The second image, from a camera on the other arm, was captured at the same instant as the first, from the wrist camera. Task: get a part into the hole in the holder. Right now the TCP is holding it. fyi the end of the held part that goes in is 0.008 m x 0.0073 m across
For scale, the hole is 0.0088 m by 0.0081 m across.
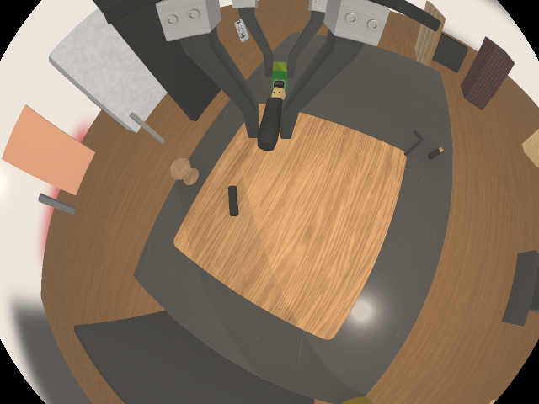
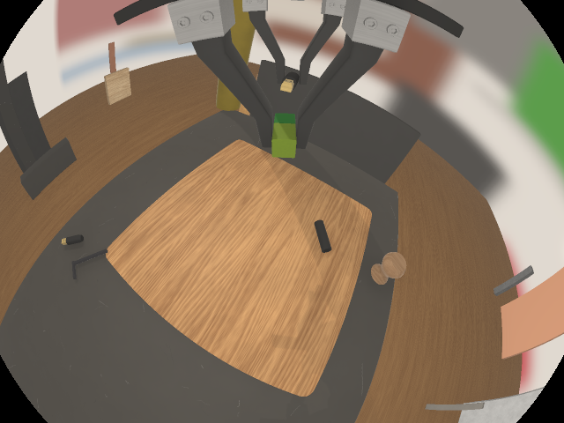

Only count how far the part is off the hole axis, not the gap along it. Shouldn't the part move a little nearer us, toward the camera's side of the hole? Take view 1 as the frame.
No

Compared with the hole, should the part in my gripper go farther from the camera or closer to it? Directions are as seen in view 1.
It should go farther from the camera.

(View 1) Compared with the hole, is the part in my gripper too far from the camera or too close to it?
It's too close to the camera.

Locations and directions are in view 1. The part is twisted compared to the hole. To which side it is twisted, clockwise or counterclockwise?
Counterclockwise

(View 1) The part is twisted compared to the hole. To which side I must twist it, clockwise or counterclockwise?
Clockwise

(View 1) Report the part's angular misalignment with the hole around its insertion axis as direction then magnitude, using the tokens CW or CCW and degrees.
CCW 10

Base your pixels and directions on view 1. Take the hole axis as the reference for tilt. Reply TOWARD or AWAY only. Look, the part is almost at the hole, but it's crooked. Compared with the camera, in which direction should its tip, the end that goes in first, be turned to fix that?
AWAY

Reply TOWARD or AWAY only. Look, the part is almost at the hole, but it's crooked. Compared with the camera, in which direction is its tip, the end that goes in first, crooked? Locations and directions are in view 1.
TOWARD

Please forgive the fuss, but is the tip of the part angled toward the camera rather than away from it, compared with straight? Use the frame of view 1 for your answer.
Yes

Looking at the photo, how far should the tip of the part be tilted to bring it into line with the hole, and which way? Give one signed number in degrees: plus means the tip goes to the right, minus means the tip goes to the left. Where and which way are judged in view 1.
-8°

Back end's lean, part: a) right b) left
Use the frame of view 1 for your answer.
b
